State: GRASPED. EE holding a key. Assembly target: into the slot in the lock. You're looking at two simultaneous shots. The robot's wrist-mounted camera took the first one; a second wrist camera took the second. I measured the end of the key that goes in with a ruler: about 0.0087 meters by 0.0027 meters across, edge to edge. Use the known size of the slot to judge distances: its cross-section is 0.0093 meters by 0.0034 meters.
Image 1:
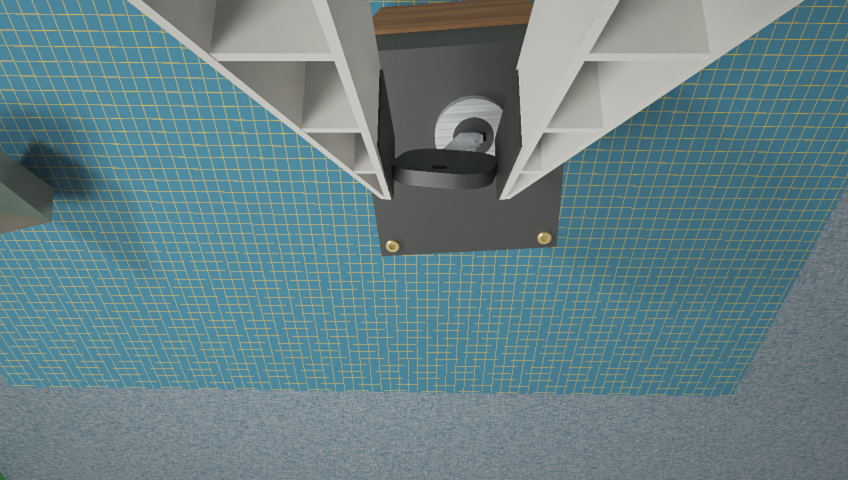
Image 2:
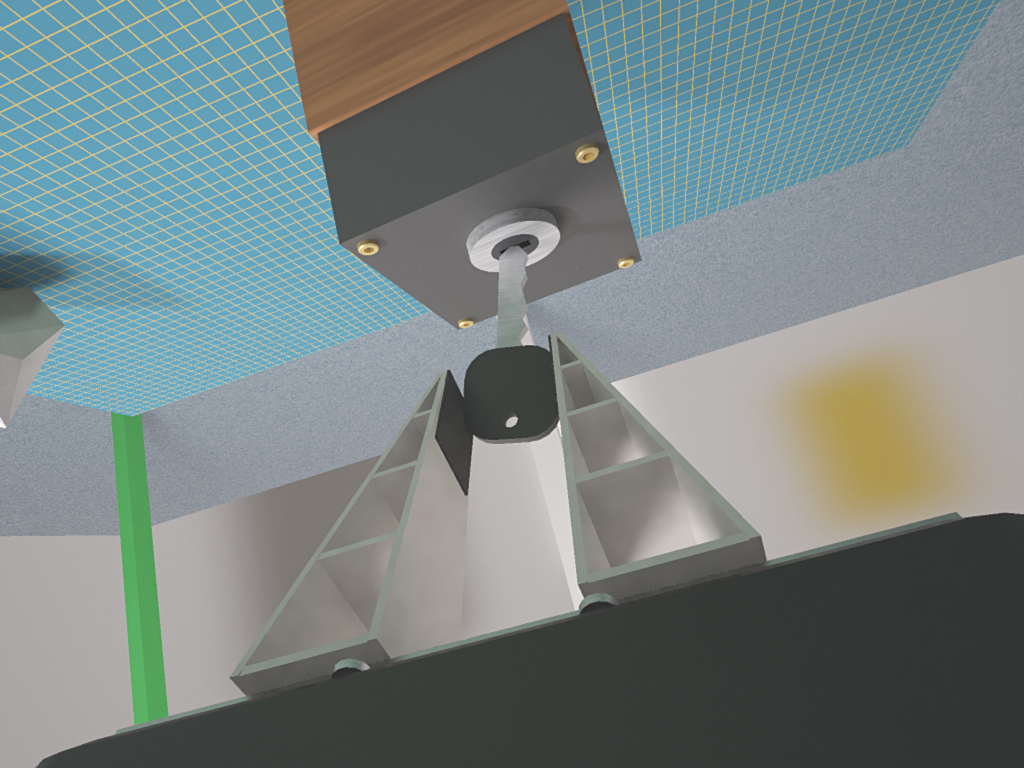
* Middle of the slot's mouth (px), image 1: [473, 137]
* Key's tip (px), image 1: [473, 136]
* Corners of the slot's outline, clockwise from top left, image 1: [460, 133], [486, 132], [486, 141], [460, 142]
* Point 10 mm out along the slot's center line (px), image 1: [475, 147]
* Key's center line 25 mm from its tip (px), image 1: [460, 150]
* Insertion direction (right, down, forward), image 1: [0.01, -0.54, 0.84]
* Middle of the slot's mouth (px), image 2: [515, 247]
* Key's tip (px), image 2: [515, 249]
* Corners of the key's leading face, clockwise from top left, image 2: [509, 247], [518, 245], [520, 251], [512, 252]
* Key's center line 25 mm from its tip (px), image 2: [513, 324]
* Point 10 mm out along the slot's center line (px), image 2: [523, 277]
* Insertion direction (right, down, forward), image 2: [-0.25, -0.93, 0.28]
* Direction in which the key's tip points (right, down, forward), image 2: [0.02, -0.93, 0.38]
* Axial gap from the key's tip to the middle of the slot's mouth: 0.7 mm
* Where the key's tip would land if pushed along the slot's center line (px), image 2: [514, 247]
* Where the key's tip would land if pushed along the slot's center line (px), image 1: [473, 135]

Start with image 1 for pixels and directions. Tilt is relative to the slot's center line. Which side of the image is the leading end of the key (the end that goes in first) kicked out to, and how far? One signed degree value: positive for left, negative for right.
-11°

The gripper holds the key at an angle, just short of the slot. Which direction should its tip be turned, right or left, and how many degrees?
Left, 11 degrees

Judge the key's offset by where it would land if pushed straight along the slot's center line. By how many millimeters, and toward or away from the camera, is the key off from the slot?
0.6 mm toward the camera.

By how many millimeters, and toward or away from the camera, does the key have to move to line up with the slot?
0.6 mm away from the camera.

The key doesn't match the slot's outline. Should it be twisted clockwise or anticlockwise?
anticlockwise

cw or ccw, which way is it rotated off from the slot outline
cw

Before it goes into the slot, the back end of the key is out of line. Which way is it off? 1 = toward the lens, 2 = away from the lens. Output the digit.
1

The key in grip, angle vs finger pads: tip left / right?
Right
